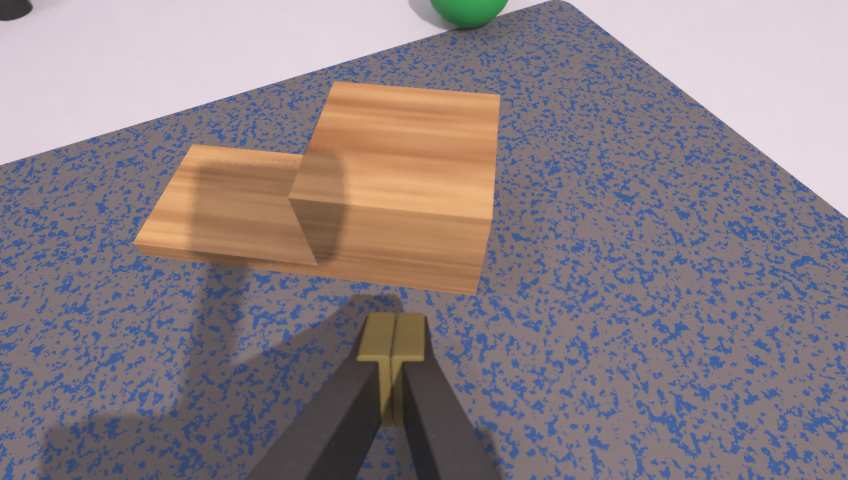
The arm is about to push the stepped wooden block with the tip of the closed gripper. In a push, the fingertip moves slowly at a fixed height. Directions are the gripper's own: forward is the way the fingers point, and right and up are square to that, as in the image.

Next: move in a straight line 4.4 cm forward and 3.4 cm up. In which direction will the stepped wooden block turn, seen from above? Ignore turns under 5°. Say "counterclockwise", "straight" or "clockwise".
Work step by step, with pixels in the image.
The push goes from [397, 344] to [402, 205].
In the image, it goes mostly up.
The center of mass is at [374, 194]. Projected to the push's height, it's at [375, 199].
The push's line passes right of the center of mass.
Pushing up, right of the center of mass, turns it counterclockwise.
Answer: counterclockwise
